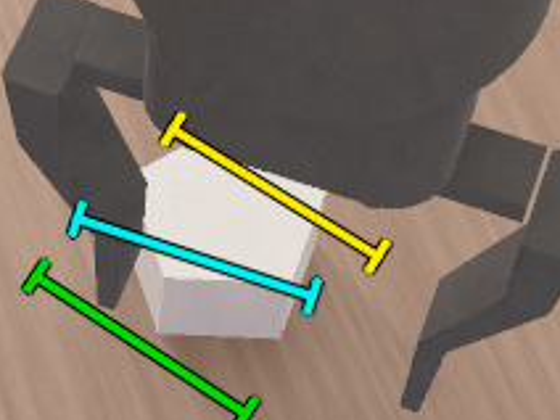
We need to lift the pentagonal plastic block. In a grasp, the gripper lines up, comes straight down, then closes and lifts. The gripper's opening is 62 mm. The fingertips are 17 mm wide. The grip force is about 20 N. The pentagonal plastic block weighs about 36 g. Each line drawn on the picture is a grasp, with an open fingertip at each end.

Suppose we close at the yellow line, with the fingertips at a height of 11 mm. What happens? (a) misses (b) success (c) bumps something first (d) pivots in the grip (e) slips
b
